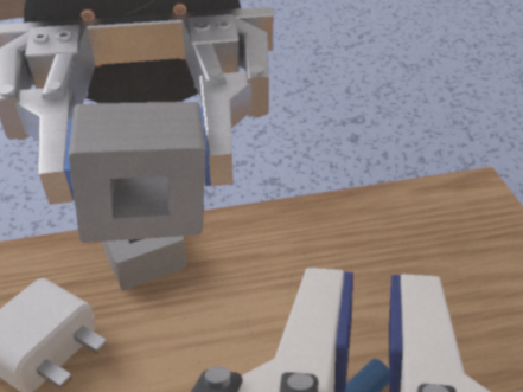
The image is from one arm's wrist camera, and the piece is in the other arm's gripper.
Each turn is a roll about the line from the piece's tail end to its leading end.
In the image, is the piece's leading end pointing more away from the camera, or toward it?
Toward

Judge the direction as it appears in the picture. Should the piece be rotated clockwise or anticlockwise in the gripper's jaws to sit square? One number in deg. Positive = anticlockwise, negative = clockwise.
5.0

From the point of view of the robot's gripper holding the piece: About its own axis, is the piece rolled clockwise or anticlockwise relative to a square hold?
Anticlockwise
